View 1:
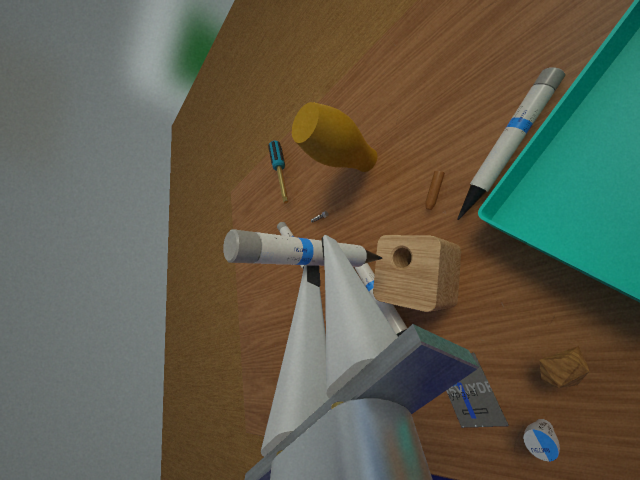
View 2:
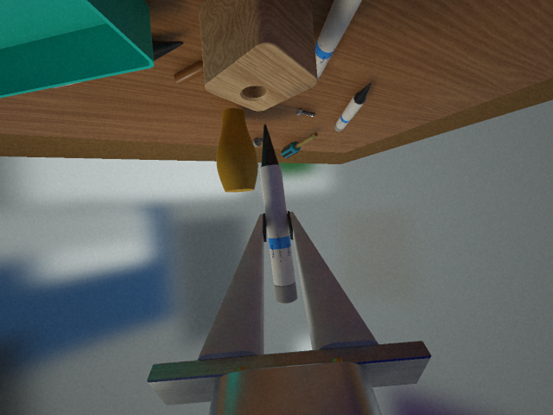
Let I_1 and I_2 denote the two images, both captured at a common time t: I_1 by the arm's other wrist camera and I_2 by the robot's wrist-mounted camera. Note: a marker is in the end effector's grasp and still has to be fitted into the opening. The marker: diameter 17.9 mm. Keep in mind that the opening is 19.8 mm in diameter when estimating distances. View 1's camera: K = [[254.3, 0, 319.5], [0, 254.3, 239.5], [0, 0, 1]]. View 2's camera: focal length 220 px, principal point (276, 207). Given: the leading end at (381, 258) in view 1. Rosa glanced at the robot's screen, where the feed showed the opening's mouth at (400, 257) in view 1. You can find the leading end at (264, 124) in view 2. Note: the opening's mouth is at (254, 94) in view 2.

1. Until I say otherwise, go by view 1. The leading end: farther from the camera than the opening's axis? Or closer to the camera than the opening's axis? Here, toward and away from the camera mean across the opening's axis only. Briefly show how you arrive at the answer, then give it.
View 1: leading end at (381, 258), opening at (400, 257)
View 2: leading end at (264, 124), opening at (254, 94)
Let g be the gap along the axis, d the offset away from view 1's camera, and s the offset downward in view 1
s ≈ 3.0 mm
In view 1 it looks 16.5 mm out along the axis: 0.46 g + 0.89 d - 0.01 s = 16.5
In view 2 it looks 22.7 mm out along the axis: 0.88 g + 0.36 d - 0.3 s = 22.7
Solving: g = 24.4 mm, d = 6.0 mm
Answer: Farther
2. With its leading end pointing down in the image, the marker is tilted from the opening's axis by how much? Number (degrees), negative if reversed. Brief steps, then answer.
Leading end at (381, 258)
50 mm back along its center line: (346, 255)
If it were straight, that would be at (347, 253)
The difference has a component of 2.2 px down in the image
At about 1.28 px/mm, that's 2.2 / 1.28 = 1.7 mm
Its rear end leans asin(1.7 / 50) = 2° that way, so its leading end points up in the image
Answer: -2
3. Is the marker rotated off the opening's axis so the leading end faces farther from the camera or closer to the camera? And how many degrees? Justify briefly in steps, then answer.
If it were straight, the marker would be seen about 32° from end-on
It's seen about 33° from end-on
Its rear end leans 33 - 32 = 1° farther from the camera, so its leading end points closer to the camera
Answer: Closer, 1 degree
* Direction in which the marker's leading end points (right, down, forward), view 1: [0.72, 0.09, 0.68]
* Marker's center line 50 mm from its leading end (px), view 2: (272, 184)
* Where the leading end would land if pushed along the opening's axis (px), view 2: (262, 95)
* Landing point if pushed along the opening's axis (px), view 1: (394, 259)
